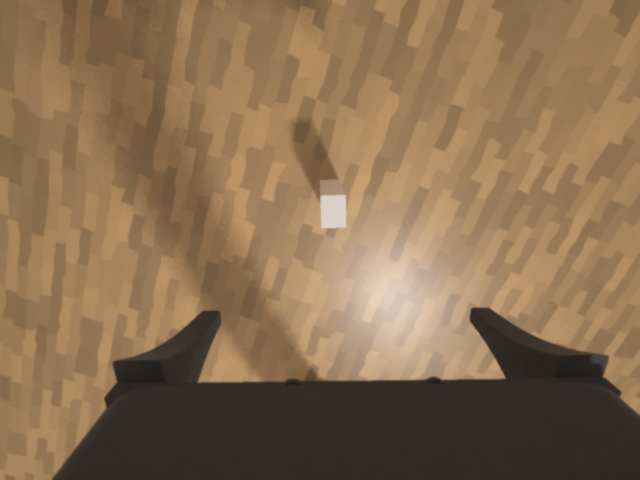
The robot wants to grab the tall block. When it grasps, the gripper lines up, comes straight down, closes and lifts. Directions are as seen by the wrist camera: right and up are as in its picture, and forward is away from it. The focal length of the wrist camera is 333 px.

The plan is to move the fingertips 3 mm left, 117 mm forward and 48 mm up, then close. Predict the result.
The fingers miss it, and close on air.

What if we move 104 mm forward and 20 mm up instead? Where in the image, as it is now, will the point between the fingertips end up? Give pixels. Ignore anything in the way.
[334, 254]

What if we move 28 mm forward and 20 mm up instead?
[341, 261]

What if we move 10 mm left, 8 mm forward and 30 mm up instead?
[319, 240]

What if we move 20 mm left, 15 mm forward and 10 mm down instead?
[299, 330]

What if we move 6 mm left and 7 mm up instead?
[331, 297]

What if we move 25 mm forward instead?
[341, 303]

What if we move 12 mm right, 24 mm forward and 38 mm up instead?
[367, 225]

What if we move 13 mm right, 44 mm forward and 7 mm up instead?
[363, 284]
